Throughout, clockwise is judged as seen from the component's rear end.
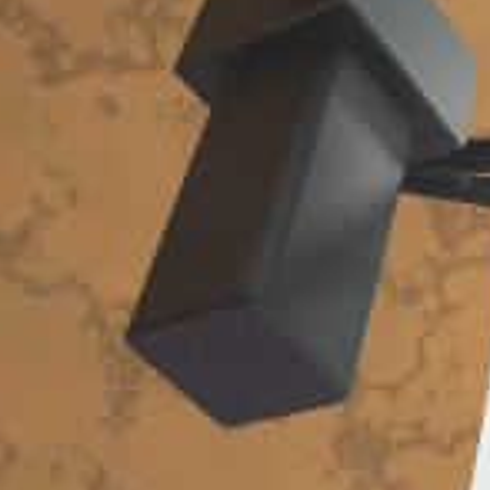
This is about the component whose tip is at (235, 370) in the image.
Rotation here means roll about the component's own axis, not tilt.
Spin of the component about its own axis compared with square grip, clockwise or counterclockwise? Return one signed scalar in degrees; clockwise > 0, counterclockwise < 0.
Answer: 17.1

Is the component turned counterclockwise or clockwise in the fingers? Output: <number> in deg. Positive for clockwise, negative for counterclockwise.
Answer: 17.1
